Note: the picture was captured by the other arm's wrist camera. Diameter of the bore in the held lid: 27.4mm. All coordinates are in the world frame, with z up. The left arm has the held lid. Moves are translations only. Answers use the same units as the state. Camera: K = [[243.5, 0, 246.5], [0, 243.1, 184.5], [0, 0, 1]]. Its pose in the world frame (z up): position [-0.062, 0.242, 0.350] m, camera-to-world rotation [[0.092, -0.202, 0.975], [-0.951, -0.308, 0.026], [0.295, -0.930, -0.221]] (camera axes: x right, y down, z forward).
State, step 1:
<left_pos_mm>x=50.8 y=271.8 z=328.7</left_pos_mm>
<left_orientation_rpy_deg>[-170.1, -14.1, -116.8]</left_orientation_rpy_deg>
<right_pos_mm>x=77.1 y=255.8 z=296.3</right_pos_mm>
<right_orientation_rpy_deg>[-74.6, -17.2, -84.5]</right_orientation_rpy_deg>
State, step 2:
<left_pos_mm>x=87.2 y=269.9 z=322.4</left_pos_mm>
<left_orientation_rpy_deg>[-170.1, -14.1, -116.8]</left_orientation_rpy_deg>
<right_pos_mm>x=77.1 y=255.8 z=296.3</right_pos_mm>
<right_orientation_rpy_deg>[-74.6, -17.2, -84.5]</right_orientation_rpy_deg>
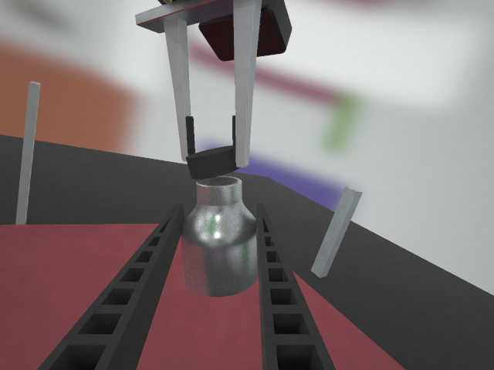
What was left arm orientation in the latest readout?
[-170.1, -14.1, -116.8]
